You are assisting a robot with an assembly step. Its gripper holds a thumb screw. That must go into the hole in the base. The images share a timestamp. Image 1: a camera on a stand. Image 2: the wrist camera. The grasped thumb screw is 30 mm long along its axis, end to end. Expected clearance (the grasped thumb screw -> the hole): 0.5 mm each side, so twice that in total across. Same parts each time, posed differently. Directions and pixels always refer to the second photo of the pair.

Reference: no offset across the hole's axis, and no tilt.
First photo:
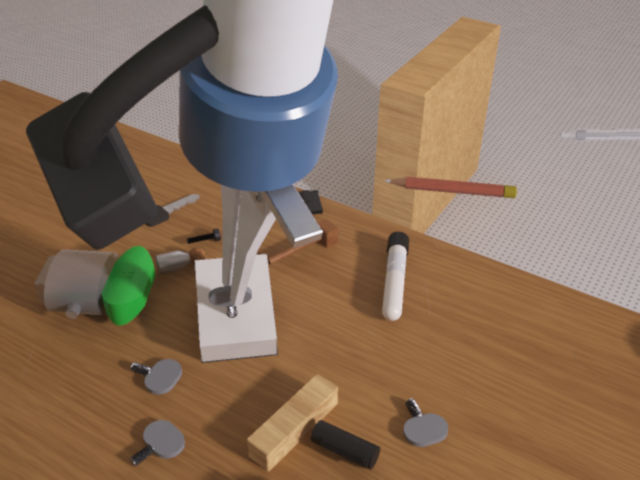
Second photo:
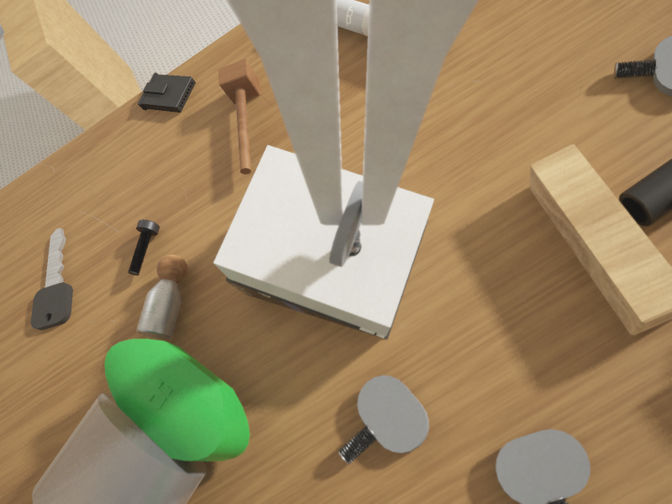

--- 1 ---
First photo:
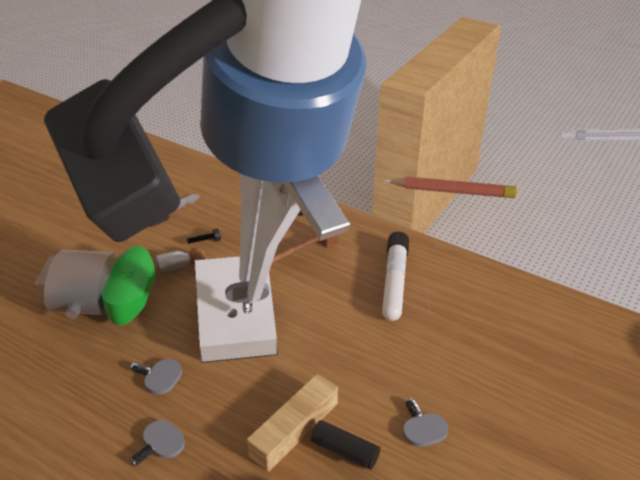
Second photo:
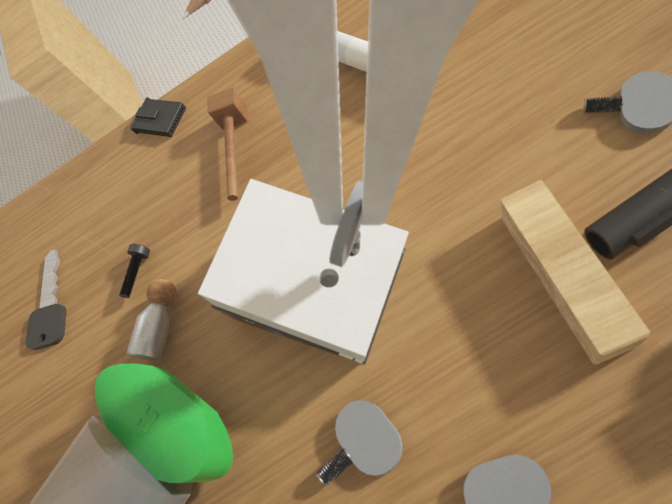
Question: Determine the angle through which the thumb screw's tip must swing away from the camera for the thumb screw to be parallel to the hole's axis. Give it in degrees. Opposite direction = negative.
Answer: 2

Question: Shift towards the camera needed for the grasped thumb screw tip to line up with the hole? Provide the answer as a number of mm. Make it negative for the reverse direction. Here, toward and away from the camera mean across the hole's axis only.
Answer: 6.6

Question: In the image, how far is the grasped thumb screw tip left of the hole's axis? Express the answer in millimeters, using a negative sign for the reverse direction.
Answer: -8.3
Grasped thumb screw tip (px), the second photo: [351, 248]
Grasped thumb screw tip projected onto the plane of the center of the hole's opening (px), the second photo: [351, 257]
